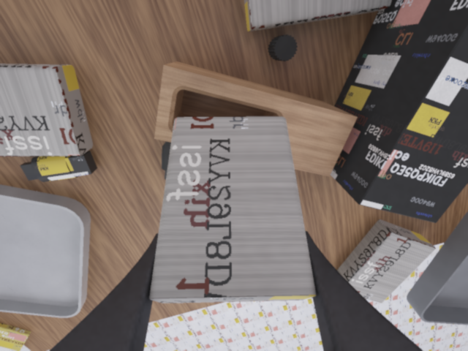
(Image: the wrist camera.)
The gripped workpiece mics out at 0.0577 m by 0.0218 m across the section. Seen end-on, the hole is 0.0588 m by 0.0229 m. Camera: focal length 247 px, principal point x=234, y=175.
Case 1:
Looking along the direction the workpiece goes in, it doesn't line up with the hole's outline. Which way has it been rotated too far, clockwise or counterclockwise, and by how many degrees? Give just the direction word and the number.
counterclockwise 15
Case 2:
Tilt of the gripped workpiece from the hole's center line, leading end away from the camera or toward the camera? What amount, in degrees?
Toward, 32°
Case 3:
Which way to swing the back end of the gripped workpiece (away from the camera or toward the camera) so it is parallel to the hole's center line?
Toward
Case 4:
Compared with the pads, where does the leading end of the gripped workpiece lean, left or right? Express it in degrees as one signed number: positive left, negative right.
0
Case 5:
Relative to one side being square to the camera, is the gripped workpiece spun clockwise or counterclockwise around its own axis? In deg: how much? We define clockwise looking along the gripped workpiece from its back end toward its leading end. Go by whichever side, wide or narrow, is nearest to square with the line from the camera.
Clockwise, 1°
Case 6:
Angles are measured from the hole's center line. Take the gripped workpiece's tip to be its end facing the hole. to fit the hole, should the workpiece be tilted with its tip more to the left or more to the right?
left
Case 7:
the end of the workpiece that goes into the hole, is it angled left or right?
right
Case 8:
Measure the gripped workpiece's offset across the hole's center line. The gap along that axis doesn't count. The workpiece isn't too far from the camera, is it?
Yes, it is.
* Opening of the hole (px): x=226, y=122
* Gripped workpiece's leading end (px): x=230, y=130
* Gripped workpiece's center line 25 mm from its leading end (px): x=231, y=169
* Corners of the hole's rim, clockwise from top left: x=177, y=88, x=281, y=115, x=269, y=151, x=170, y=129
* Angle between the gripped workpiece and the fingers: 14°
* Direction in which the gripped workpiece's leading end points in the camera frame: [-0.02, -0.86, 0.51]
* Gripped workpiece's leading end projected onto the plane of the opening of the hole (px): x=229, y=127
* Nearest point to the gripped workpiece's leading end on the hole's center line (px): x=227, y=125
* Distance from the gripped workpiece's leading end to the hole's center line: 3.4 mm
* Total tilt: 33°
